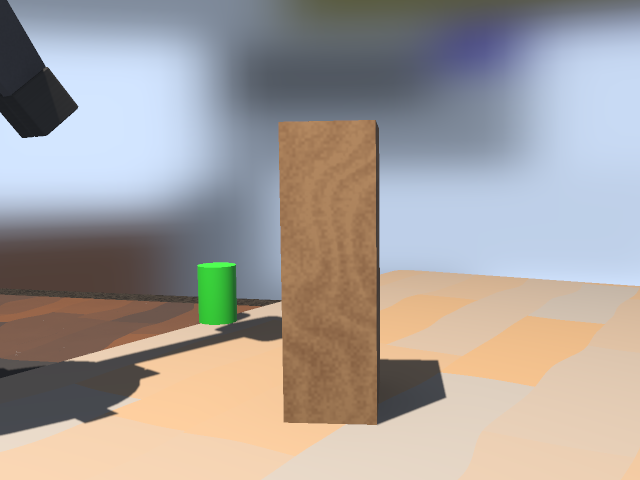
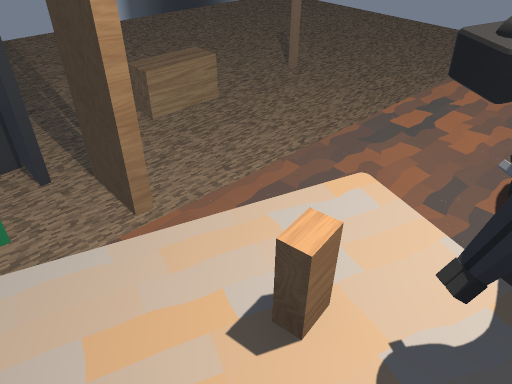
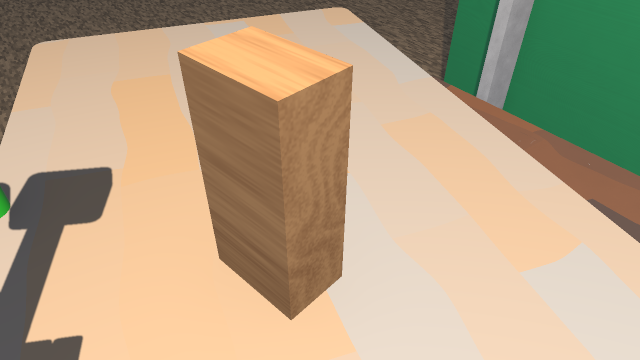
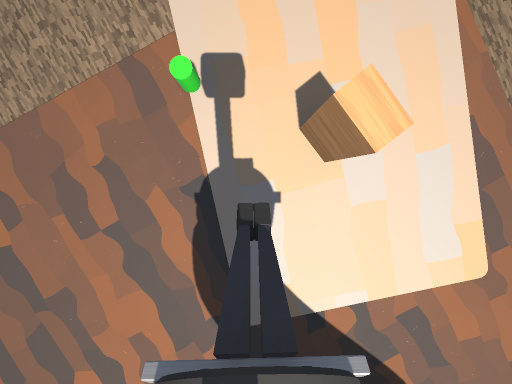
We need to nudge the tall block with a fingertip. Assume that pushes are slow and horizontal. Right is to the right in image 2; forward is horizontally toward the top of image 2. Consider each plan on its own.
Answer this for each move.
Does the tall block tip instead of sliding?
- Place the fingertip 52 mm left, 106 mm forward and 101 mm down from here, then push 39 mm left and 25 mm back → No.
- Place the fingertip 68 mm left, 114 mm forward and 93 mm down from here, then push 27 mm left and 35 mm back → No.
